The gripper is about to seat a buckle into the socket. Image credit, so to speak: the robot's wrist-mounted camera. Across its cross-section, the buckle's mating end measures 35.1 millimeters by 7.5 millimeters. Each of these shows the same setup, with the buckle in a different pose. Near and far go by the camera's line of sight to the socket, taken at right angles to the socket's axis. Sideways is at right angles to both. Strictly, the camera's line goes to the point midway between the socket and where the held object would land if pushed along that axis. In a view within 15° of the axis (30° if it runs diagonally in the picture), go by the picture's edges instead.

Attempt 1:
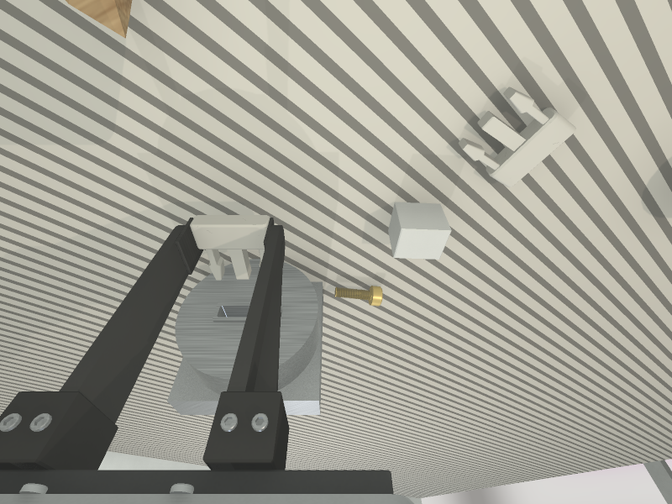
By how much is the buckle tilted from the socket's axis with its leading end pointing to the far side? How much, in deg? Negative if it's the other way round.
-4

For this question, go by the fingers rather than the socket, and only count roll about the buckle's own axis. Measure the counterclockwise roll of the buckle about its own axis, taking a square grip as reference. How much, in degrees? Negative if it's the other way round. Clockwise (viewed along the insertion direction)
0

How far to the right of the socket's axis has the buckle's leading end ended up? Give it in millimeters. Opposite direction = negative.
4

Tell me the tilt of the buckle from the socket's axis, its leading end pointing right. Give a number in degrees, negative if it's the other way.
-2

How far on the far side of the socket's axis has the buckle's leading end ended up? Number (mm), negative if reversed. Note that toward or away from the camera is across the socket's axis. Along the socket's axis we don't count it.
10
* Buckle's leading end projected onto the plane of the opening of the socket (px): (250, 296)

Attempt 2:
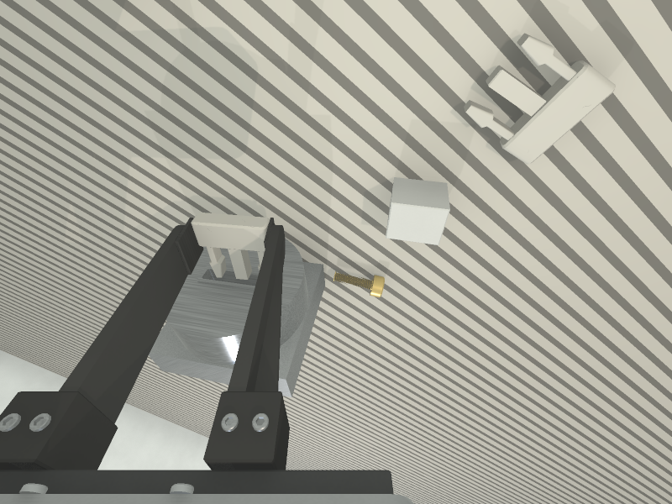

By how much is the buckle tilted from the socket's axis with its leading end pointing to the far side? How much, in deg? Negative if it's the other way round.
-1

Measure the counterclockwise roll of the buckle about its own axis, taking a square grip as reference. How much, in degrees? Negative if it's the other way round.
-7

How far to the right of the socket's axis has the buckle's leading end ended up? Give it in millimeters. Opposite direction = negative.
7

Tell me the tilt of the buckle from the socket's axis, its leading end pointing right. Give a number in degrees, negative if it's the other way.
-4

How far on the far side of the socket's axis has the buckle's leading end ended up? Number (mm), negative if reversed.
-6
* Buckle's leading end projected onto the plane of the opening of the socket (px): (245, 278)
